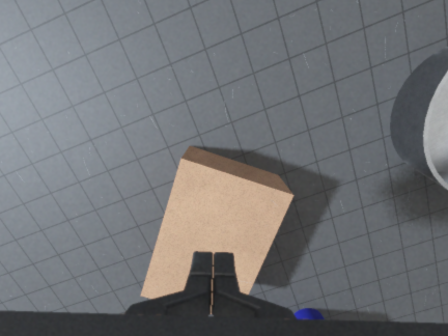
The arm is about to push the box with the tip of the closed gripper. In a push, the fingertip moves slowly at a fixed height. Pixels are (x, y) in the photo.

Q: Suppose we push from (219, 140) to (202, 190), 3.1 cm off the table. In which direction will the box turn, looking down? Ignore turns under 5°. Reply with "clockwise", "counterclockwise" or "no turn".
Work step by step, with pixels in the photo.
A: In the photo, it goes mostly down.
The center of mass is at (212, 232).
The push's line passes left of the center of mass.
Pushing down, left of the center of mass, turns it counterclockwise.
Answer: counterclockwise
